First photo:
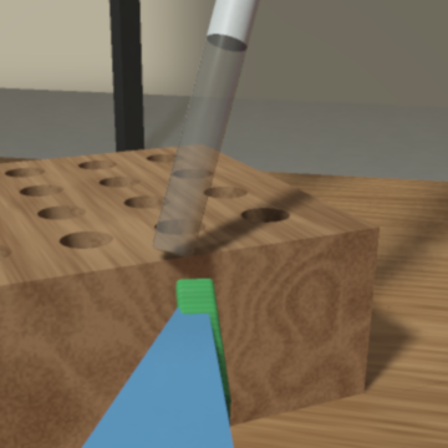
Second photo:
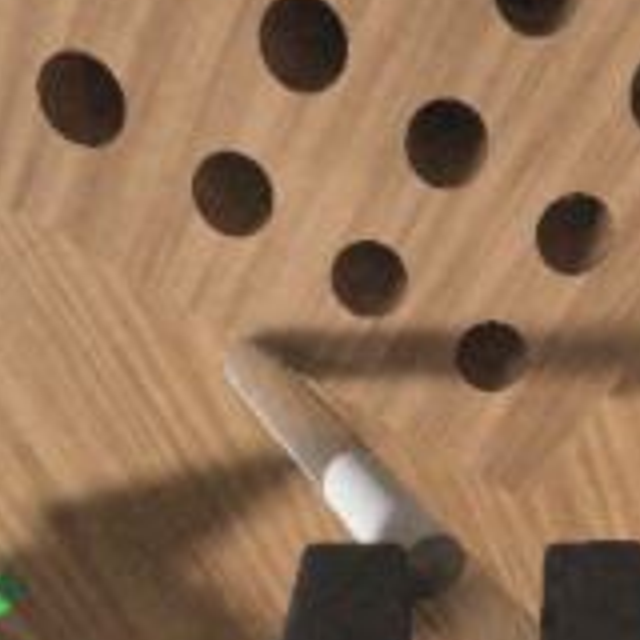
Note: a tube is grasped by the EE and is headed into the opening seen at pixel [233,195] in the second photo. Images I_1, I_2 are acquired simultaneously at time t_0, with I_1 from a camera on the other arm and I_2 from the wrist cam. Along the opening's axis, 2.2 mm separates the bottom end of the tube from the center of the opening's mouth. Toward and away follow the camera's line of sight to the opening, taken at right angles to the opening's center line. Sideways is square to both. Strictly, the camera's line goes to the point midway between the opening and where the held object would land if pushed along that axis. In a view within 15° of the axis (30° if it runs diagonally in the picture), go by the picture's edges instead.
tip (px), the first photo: (171, 253)
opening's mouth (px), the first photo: (86, 239)
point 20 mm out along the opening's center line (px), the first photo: (81, 162)
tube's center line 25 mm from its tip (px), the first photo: (198, 150)
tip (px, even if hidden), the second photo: (247, 359)
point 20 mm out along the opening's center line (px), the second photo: (208, 230)
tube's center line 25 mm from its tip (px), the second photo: (294, 412)
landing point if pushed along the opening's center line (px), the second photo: (249, 355)
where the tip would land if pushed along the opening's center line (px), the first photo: (171, 262)
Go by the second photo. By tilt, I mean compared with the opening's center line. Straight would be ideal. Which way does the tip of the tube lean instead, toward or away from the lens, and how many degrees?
Away from the lens, 17°
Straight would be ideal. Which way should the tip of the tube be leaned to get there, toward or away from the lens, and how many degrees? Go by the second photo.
Toward the lens, 17°
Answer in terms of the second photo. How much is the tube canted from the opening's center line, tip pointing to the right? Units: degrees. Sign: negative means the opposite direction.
-22
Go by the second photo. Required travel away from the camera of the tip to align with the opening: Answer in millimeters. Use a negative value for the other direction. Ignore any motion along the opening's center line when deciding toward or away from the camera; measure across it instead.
-23.4
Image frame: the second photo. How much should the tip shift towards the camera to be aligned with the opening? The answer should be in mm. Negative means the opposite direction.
23.4
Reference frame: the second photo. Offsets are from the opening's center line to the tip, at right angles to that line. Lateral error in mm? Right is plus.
15.1 mm
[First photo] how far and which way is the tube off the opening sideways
20.7 mm right
